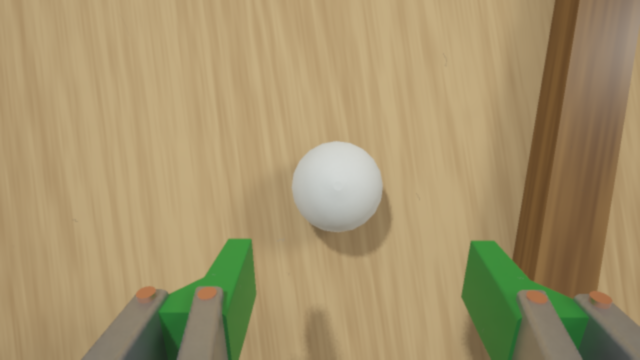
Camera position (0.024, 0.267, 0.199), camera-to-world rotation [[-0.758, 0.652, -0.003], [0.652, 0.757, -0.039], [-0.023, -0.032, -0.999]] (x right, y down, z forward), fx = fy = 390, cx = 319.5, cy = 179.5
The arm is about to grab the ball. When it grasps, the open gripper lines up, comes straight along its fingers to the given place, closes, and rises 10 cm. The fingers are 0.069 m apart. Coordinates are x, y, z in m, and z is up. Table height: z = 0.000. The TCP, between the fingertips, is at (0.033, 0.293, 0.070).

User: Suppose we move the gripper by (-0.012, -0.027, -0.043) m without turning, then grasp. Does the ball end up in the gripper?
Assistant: Yes.

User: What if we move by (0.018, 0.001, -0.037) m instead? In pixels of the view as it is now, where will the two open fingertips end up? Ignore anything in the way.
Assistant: (240, 279) and (403, 280)

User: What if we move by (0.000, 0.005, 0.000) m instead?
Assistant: (263, 278) and (475, 281)

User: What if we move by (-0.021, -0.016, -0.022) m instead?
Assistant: (280, 191) and (459, 192)

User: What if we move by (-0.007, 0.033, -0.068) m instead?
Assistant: (332, 282) and (471, 283)

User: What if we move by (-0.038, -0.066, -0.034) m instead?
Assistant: (236, 74) and (399, 74)
